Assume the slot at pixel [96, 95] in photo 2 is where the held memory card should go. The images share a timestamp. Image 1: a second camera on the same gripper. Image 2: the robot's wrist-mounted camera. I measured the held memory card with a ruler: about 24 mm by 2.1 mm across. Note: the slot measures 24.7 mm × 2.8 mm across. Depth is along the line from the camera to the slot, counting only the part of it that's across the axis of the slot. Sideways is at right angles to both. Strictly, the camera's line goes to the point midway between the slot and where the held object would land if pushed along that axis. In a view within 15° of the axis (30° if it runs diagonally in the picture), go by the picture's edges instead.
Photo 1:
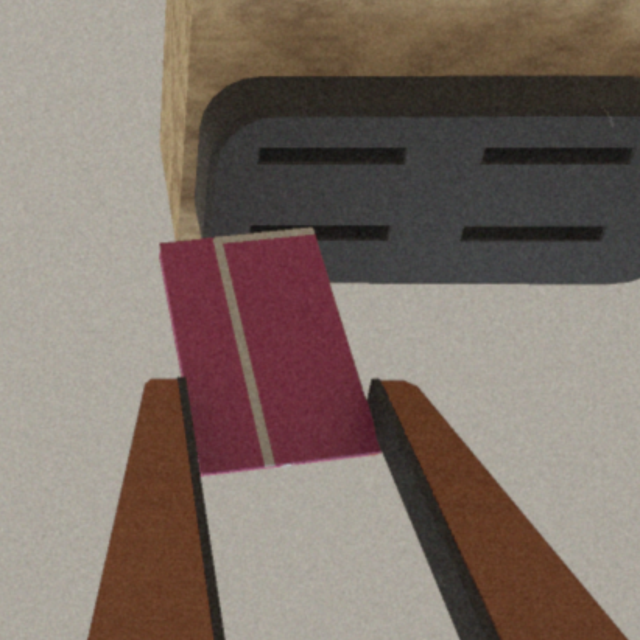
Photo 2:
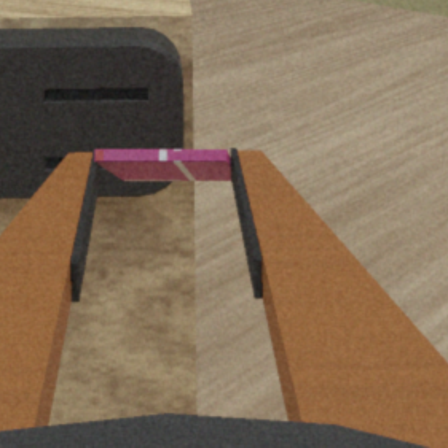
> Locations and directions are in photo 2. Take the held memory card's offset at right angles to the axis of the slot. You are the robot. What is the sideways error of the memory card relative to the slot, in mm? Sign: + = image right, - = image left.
+20 mm

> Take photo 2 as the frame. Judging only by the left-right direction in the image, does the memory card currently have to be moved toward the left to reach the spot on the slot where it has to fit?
Yes

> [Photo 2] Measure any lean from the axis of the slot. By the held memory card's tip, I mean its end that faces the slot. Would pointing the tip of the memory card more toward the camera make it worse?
No

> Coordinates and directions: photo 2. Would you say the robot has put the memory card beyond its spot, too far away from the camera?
Yes

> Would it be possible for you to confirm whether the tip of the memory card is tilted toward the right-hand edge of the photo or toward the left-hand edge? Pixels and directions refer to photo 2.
It is tilted toward the right-hand edge.

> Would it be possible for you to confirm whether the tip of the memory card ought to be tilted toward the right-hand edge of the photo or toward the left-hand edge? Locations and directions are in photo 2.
It ought to be tilted toward the left-hand edge.

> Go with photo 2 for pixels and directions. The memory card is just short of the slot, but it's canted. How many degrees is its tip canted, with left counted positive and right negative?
-10°
